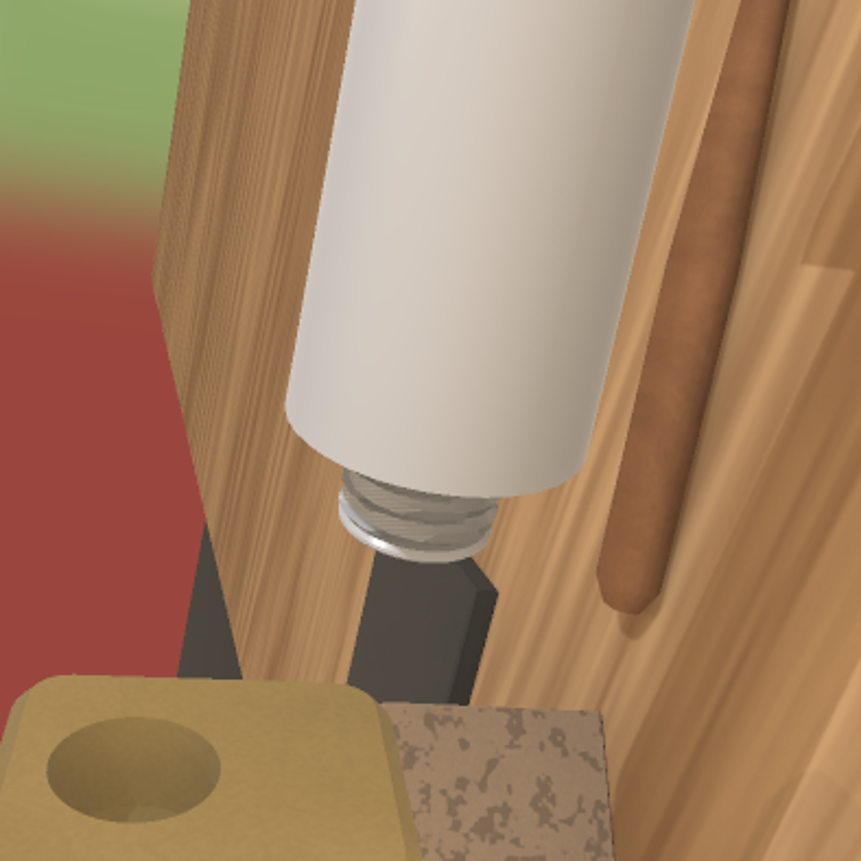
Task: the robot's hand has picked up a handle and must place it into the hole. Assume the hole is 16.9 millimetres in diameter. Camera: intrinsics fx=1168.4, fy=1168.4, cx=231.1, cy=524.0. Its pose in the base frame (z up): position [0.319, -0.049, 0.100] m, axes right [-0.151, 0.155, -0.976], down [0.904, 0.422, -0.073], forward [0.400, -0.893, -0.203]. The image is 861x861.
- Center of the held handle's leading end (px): [413, 523]
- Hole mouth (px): [134, 766]
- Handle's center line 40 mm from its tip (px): [497, 114]
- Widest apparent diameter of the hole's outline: 174 px
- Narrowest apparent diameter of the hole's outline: 106 px
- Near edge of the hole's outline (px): [120, 822]
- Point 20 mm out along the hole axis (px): [135, 584]
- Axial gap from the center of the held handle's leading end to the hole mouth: 20.5 mm
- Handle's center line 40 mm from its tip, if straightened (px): [461, 104]
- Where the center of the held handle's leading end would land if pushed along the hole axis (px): [393, 695]
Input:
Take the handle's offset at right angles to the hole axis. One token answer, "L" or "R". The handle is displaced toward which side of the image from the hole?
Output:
R
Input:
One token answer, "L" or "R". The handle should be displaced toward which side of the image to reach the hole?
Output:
L
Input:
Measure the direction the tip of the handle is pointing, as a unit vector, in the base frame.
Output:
[0.99, -0.11, -0.07]
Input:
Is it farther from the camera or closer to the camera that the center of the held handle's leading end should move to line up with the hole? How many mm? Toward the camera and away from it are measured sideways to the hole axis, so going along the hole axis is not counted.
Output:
Closer, 16.0 mm
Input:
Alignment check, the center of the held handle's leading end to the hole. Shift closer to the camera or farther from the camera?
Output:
Closer
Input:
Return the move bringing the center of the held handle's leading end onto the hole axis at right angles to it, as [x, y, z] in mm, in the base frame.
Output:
[3.3, 9.8, 28.7]
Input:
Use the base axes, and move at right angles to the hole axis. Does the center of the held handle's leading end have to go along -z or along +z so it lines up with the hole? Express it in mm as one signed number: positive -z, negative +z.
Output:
-28.7
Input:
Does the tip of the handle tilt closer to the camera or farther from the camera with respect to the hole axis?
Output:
Farther
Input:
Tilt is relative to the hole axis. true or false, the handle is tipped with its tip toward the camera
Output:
false
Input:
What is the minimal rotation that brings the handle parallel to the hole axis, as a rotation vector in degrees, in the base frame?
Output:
[1, 2, 7]
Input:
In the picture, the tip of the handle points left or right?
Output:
left
